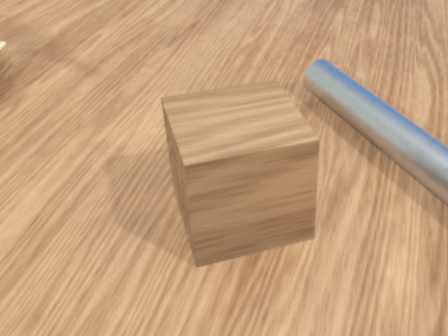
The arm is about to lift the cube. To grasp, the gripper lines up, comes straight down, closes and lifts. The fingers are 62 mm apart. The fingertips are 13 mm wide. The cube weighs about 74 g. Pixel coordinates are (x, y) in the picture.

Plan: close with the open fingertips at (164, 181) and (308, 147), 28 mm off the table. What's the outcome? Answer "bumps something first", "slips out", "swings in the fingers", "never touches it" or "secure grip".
secure grip
